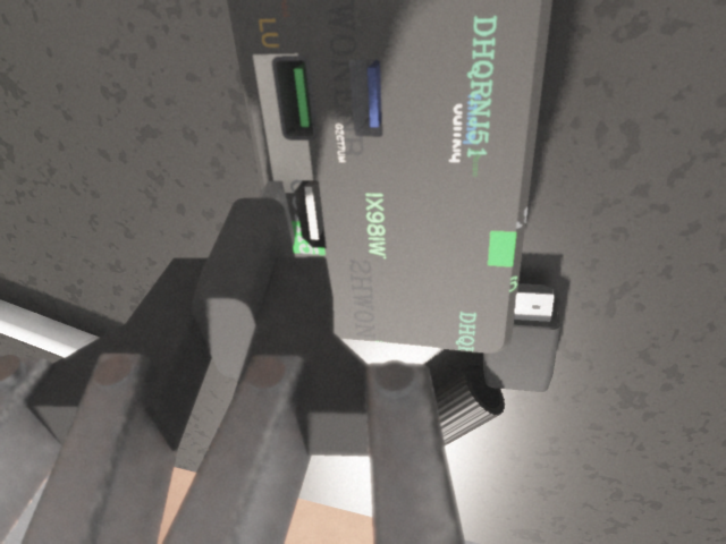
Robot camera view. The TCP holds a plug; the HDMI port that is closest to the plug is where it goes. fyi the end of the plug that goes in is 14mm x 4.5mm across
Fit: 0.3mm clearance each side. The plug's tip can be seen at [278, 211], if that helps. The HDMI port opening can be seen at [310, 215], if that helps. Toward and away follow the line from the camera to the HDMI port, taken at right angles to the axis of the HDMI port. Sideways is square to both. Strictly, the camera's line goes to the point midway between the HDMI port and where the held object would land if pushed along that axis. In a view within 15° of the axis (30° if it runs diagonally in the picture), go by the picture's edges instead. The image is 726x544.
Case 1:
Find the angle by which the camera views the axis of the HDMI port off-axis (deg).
33 degrees
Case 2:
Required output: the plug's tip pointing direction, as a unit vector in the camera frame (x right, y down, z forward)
[0.08, -0.68, 0.73]
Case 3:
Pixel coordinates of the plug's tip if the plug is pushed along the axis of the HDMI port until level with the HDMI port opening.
[280, 208]
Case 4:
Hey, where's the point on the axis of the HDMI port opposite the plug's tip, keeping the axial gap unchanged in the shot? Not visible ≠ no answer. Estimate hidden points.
[307, 218]
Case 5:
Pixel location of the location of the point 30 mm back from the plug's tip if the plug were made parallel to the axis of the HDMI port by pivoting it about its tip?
[205, 302]
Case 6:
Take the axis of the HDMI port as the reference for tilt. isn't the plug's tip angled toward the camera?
yes
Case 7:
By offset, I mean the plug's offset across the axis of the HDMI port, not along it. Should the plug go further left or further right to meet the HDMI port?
right
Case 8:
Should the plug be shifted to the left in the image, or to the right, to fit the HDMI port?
It should be shifted to the right.
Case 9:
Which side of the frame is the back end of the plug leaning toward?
Right
